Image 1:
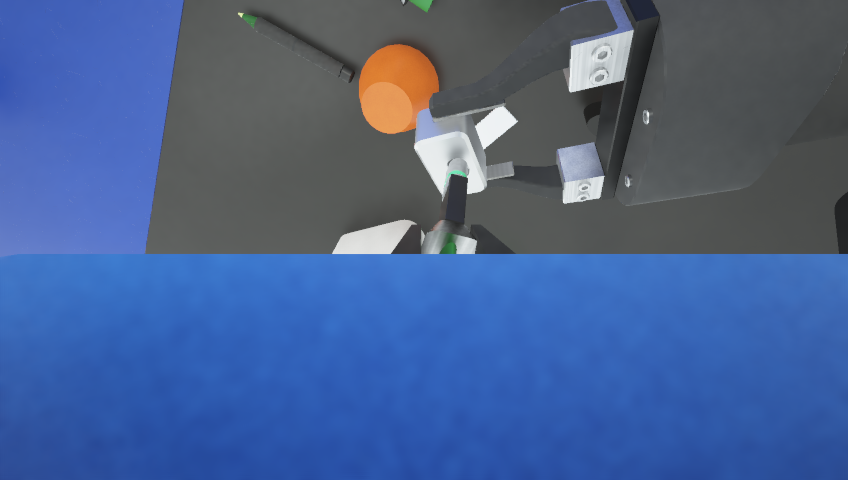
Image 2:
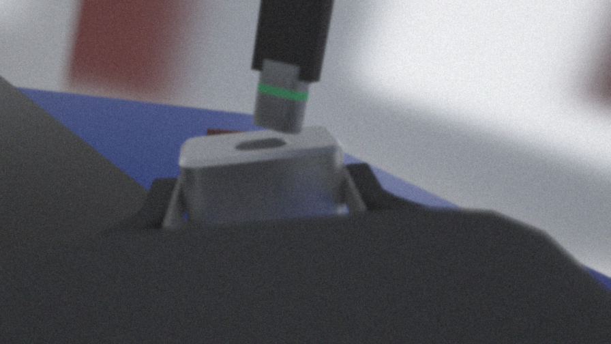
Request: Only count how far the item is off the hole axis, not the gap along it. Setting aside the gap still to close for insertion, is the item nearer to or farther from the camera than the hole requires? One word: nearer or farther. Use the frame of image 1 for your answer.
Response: nearer

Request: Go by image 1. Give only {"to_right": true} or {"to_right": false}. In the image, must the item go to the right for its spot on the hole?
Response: {"to_right": true}

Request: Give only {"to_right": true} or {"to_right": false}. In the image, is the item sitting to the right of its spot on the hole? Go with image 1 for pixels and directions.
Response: {"to_right": false}

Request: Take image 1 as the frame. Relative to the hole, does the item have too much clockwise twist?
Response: Yes.

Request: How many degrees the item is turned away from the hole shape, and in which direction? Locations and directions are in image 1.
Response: 33° clockwise

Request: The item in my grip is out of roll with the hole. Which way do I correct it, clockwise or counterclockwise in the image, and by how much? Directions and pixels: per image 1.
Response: Counterclockwise, by 33°.

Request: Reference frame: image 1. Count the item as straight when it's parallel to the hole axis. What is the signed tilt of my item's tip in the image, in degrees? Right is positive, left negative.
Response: 4°

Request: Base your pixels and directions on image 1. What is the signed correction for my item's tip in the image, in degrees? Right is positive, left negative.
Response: -4°

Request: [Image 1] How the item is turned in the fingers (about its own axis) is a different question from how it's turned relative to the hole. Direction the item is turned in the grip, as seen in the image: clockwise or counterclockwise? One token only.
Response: clockwise

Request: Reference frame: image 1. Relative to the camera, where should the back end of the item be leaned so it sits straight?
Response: Away from the camera

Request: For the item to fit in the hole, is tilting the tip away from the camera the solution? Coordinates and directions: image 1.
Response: No

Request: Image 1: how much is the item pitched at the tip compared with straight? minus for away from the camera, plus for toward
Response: -12°
